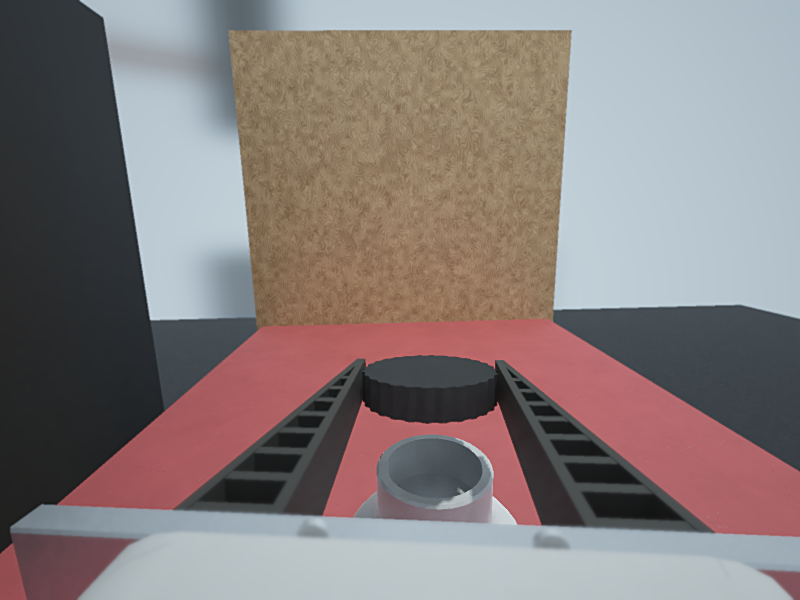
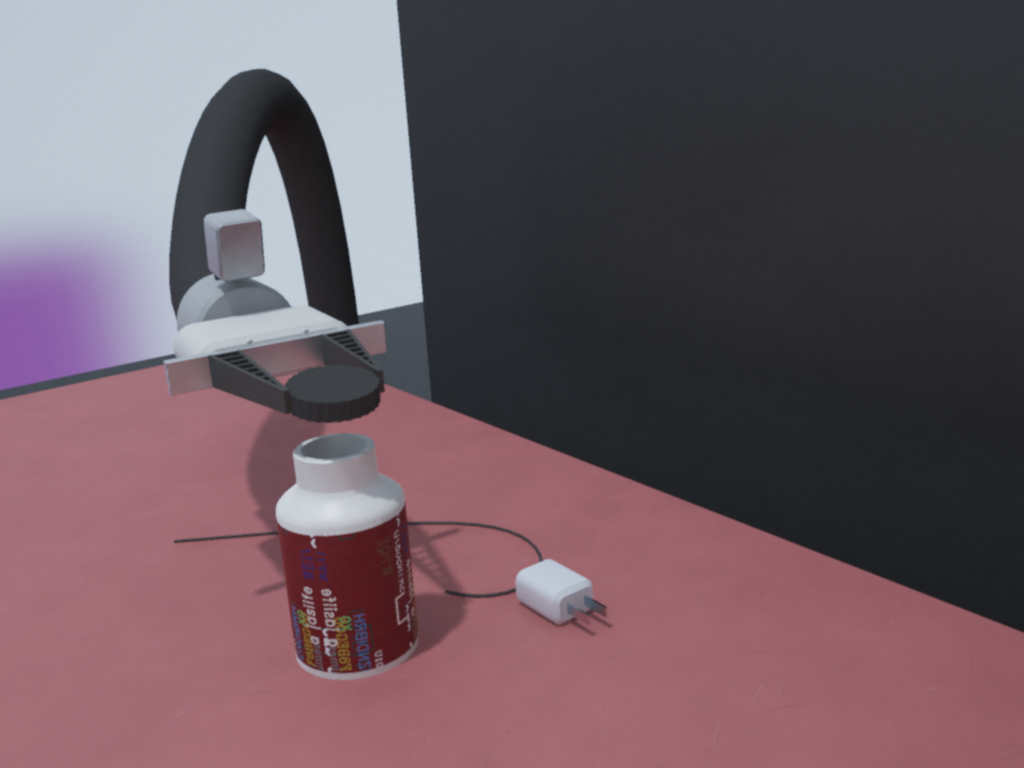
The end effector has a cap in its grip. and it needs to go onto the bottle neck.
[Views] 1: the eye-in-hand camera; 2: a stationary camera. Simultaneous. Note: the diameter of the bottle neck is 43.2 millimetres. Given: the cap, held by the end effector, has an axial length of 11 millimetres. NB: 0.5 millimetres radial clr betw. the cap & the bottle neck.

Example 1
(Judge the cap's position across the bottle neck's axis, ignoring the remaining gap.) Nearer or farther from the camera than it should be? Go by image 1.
farther
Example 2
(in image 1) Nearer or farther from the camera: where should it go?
nearer
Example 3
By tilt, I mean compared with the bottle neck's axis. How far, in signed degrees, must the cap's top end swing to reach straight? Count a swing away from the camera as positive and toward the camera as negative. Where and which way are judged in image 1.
-8°
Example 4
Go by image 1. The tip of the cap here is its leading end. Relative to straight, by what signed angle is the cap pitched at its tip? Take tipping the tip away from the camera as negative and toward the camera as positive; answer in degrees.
+8°
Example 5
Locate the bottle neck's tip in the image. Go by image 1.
(434, 464)
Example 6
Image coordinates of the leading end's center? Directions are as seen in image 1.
(429, 398)
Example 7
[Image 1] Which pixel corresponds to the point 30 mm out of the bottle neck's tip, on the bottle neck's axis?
(434, 389)
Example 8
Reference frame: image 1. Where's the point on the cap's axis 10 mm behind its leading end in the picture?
(429, 371)
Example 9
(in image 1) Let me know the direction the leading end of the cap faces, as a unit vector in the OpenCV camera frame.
[0.01, 1.00, 0.06]
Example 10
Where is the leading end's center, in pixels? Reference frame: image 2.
(333, 402)
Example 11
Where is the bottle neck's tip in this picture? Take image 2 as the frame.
(334, 446)
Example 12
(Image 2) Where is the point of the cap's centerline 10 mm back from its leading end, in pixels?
(332, 385)
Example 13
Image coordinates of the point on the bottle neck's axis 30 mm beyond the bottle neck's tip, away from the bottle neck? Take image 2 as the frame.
(327, 393)
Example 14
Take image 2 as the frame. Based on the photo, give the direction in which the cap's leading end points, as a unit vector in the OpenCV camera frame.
[-0.02, 0.91, 0.40]
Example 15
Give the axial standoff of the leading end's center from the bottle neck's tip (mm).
25.2
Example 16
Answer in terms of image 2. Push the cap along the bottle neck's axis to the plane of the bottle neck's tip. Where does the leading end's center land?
(339, 447)
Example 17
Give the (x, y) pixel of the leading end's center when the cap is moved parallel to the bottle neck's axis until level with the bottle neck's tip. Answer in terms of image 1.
(429, 459)
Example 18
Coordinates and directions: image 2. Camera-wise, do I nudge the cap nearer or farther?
farther
